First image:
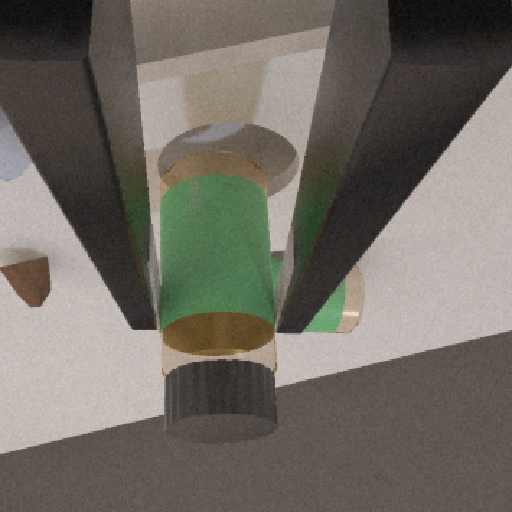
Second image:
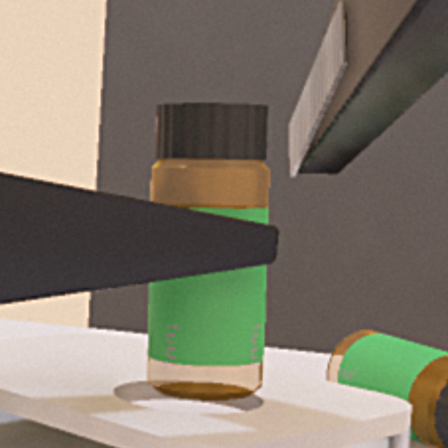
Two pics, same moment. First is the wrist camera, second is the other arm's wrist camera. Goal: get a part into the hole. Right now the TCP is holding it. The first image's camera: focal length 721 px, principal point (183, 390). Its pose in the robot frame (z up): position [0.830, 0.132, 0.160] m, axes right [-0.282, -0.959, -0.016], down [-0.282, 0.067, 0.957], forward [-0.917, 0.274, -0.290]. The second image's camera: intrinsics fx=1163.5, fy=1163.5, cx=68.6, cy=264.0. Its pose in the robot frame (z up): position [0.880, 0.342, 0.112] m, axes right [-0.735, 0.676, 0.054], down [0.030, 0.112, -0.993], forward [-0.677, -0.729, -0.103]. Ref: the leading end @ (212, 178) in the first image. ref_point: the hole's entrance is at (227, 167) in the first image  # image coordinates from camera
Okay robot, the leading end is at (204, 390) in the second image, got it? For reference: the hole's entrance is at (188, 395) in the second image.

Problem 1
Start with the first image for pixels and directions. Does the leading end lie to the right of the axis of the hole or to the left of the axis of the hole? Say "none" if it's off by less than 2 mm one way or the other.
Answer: left
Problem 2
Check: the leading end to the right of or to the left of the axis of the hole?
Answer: left
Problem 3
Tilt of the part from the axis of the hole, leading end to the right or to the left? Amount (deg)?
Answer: 2 degrees left
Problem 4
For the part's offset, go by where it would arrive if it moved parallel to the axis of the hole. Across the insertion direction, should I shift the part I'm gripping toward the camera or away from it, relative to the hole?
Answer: I should shift it toward the camera.
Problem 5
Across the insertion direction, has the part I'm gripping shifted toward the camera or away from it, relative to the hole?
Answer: It has shifted away from the camera.
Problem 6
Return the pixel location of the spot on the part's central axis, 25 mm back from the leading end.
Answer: (215, 268)
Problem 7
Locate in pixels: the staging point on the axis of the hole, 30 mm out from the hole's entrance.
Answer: (228, 277)
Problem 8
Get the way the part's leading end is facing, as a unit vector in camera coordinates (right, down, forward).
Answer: [-0.02, -0.95, 0.31]
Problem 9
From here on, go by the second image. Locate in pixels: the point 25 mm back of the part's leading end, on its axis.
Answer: (207, 282)
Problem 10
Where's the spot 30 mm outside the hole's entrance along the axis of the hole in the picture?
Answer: (196, 267)
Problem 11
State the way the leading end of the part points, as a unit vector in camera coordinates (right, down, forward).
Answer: [-0.02, 1.00, 0.09]
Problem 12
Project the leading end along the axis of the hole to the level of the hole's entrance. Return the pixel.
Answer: (203, 398)
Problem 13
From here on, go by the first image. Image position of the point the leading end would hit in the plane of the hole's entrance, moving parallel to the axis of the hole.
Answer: (212, 172)
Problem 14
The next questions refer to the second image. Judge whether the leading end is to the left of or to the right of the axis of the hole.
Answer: right
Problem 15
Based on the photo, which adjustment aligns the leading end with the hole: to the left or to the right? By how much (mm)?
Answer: 3.6 mm left
